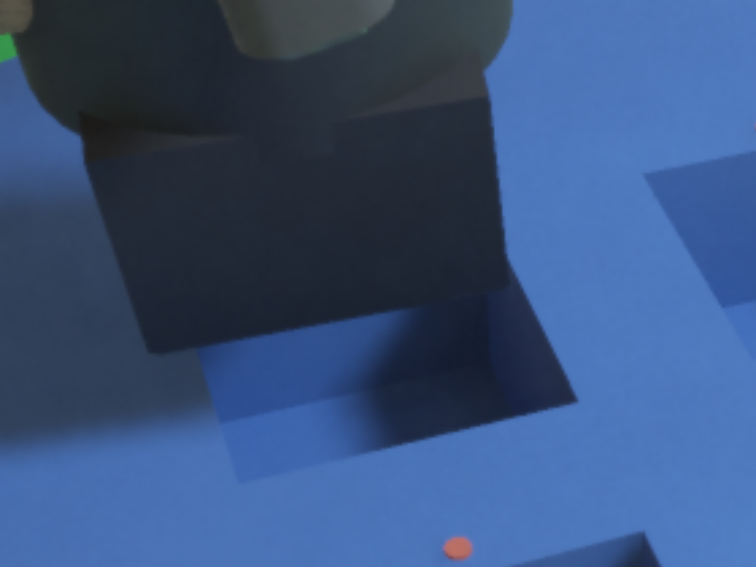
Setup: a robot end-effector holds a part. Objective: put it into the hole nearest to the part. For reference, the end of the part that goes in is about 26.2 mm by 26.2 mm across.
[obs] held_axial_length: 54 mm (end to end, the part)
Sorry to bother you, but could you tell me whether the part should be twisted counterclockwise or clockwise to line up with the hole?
Counterclockwise
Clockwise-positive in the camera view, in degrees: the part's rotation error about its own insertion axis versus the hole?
7°
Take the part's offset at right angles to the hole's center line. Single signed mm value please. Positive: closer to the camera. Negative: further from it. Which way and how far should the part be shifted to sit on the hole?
-0.7
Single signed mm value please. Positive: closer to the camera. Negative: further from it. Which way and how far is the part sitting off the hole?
0.7
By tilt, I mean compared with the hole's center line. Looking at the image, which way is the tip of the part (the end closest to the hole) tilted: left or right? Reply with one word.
right
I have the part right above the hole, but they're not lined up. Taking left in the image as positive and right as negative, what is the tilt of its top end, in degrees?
3°
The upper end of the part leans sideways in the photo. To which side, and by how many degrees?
Left, 3°
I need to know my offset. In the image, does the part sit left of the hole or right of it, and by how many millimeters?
Left of it, 3.5 mm
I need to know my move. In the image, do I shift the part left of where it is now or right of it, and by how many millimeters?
Right of it, 3.5 mm
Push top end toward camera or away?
away
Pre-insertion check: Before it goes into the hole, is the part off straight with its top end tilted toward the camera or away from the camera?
Its top end is tilted 11° toward the camera.
